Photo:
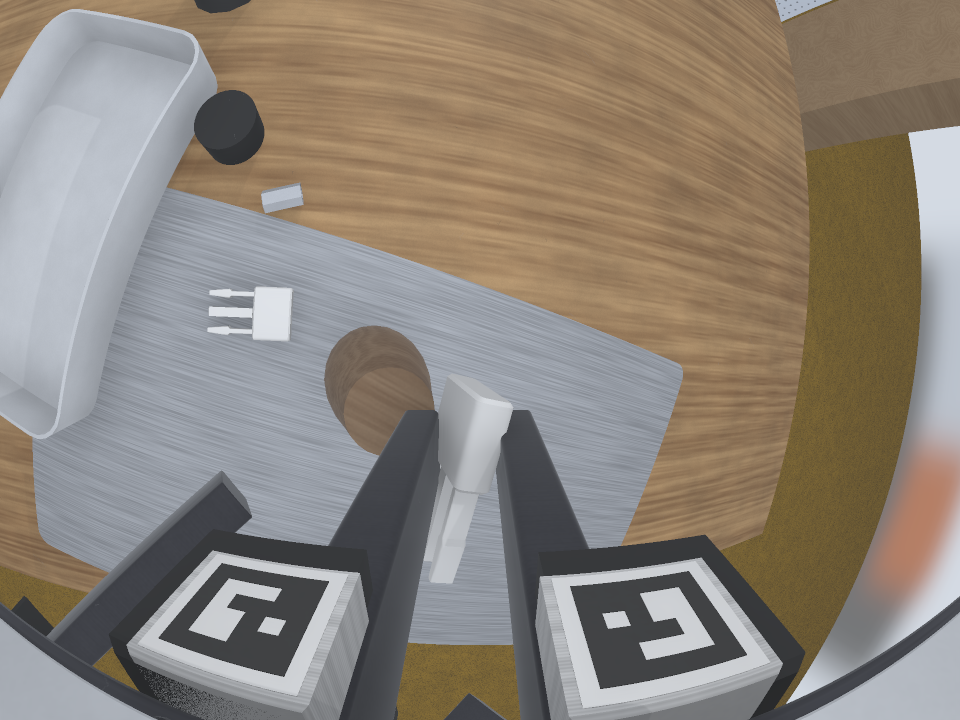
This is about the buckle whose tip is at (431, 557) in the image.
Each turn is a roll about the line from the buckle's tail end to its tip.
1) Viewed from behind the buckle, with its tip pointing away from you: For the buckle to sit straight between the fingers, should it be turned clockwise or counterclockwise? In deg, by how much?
Clockwise, 18°
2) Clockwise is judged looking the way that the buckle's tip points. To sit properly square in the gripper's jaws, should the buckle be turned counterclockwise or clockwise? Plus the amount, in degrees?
Clockwise, 18°
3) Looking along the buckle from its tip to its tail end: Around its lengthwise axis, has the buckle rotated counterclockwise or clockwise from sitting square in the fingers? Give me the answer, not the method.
Clockwise
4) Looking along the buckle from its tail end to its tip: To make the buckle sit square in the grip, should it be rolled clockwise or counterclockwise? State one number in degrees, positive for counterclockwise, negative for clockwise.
-18
